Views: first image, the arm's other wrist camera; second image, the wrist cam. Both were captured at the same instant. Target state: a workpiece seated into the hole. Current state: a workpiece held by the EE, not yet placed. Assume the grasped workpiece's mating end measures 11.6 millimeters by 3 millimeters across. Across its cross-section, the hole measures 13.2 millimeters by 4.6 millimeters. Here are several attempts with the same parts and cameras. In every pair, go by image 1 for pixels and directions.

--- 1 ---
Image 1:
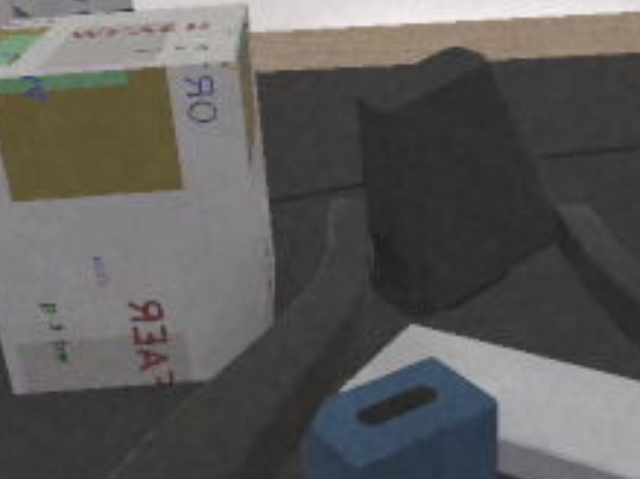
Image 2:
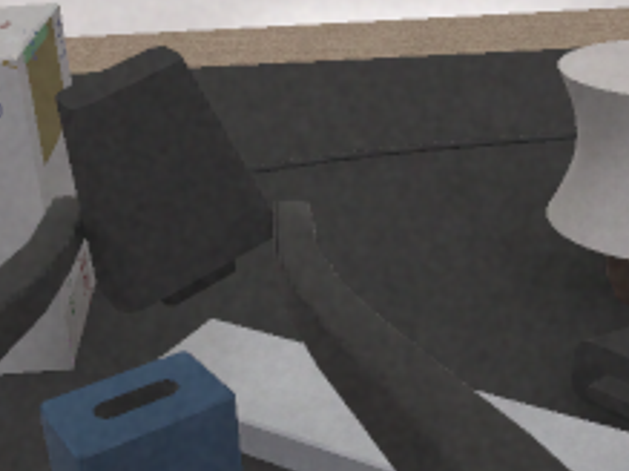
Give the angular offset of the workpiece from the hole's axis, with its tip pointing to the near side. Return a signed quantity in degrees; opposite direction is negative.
-9
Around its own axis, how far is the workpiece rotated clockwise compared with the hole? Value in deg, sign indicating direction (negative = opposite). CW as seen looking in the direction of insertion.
4
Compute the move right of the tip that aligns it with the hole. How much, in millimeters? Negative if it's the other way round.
-10.7
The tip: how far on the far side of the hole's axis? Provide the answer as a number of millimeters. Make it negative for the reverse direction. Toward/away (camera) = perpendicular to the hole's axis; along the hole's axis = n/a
1.6
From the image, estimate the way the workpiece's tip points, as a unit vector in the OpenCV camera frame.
[0.27, 0.79, 0.55]

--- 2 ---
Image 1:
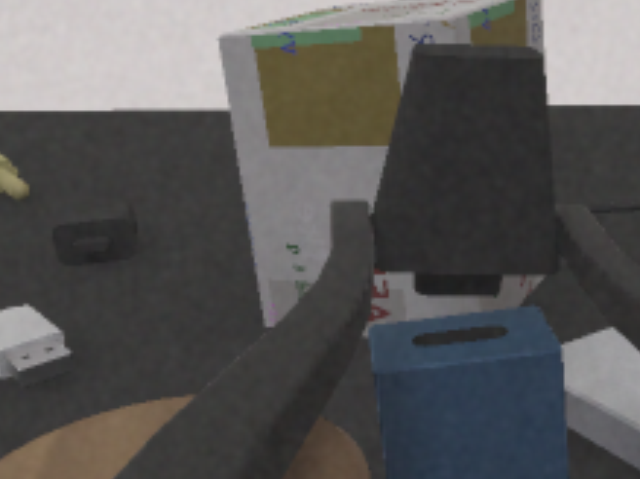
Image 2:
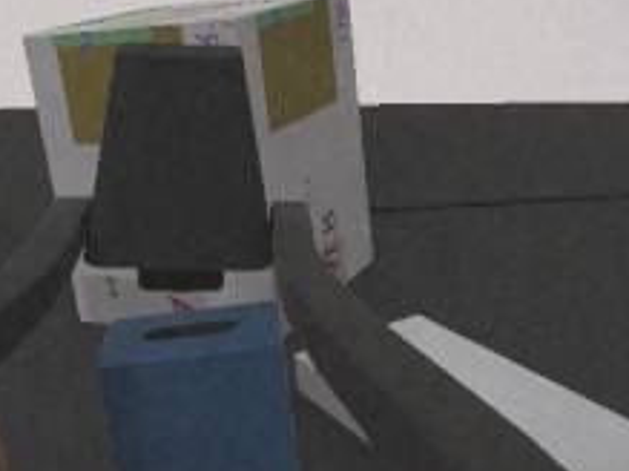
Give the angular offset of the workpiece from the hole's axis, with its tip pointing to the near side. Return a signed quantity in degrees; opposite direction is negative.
-3
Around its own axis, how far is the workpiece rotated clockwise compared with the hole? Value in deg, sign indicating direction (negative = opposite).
0
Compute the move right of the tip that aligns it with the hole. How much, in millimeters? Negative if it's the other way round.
-0.1
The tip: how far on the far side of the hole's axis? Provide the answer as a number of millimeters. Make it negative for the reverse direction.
-1.8
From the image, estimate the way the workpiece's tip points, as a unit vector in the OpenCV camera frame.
[-0.03, 0.92, 0.40]
